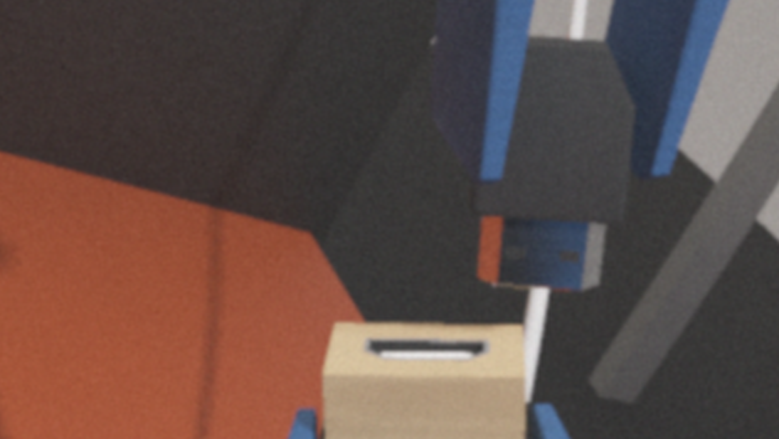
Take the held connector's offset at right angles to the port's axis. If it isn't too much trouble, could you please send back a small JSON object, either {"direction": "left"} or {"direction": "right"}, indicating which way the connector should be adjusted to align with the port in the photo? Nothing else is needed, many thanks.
{"direction": "left"}

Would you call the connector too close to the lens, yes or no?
Yes

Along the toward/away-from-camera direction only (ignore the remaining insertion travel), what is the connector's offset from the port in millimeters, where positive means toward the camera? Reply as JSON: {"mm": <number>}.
{"mm": 4.9}

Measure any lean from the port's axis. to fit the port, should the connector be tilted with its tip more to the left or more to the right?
right
